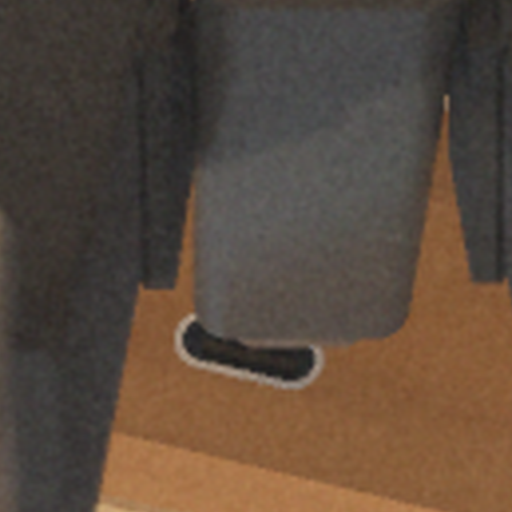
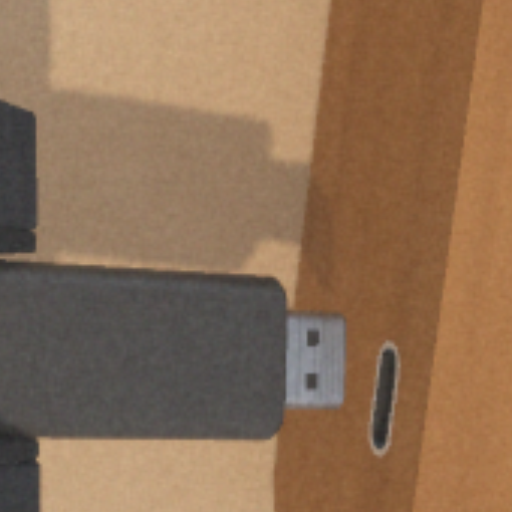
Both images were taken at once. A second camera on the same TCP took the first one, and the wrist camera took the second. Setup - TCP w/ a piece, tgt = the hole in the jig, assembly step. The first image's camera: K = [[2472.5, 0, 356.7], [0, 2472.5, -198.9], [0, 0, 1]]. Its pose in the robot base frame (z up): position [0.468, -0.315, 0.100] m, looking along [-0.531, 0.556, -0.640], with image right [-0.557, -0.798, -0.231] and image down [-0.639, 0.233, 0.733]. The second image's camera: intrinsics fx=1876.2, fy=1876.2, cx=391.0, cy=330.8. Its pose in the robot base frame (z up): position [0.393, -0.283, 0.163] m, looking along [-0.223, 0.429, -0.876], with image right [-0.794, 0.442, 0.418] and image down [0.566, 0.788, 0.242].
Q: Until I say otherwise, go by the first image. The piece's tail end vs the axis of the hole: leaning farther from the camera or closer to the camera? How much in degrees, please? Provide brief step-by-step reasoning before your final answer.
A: Tip at [298, 330]
30 mm back along its center line: [316, 110]
If it were straight, that would be at [310, 68]
The difference has a component of 40.8 px closer to the camera
At about 15.07 px/mm, that's 40.8 / 15.07 = 2.7 mm
Its tail end leans asin(2.7 / 30) = 5° that way, so its tip points farther from the camera
Answer: closer, 5°
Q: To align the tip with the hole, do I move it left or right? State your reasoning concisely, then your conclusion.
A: Tip at [298, 330], hole at [248, 349]
Gap along the axis ≈ 4.9 mm
Pushed straight in, it lands at [296, 366]
Its miss has a component of 48.2 px right
Scale that way ≈ 15.01 px/mm
Offset = 48.2 / 15.01 = 3.2 mm
Answer: left
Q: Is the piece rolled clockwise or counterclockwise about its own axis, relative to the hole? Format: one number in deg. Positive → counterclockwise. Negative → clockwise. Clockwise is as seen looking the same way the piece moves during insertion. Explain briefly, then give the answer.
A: Across its tip, its midline runs from [235, 330] to [361, 330]
Matched to the hole, that would run from [237, 315] to [359, 345]
So it's rolled about 15° counterclockwise
Answer: 15
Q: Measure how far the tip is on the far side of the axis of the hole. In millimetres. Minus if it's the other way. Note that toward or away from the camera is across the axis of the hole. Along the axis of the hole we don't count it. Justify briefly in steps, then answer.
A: The first image: tip at [298, 330], hole at [248, 349]
The second image: tip at [339, 360], hole at [384, 398]
Let g be the gap along the axis, d the offset away from the first image's camera, and s the offset to the right in the first image
s ≈ 3.2 mm
In the first image it looks 1.2 mm out along the axis: 0.47 g + 0.88 d - 0.02 s = 1.2
In the second image it looks 3.8 mm out along the axis: 0.9 g + 0.43 d - 0.02 s = 3.8
Solving: g = 4.8 mm, d = -1.2 mm
Answer: -1.2
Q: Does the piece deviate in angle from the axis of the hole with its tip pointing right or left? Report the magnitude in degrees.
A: left, 1°
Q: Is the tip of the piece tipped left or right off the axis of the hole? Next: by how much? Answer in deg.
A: left, 1°
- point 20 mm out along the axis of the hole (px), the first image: [251, 190]
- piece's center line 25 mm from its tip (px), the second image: [60, 351]
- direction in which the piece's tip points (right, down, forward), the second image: [0.86, 0.04, 0.52]
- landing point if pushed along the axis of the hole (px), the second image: [391, 362]
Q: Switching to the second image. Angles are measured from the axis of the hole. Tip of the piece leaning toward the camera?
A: No
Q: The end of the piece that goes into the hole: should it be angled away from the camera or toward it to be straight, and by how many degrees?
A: Toward the camera, 5°
